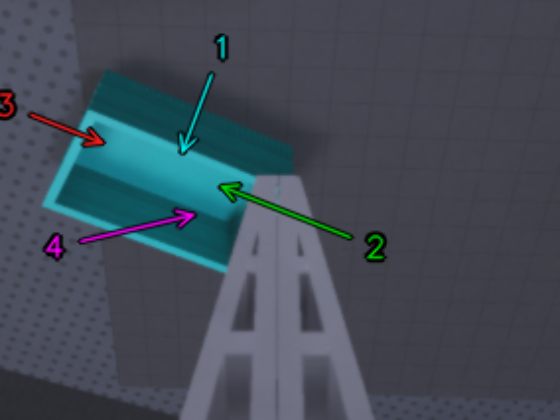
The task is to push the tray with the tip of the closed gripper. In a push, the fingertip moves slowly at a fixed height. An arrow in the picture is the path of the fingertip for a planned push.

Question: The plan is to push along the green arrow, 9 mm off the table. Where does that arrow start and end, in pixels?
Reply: From (350, 237) to (222, 186)

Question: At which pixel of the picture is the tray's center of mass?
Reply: (172, 169)

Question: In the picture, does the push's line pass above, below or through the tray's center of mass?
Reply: Through it

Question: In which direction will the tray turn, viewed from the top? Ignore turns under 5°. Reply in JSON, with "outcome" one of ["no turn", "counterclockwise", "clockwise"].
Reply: {"outcome": "no turn"}
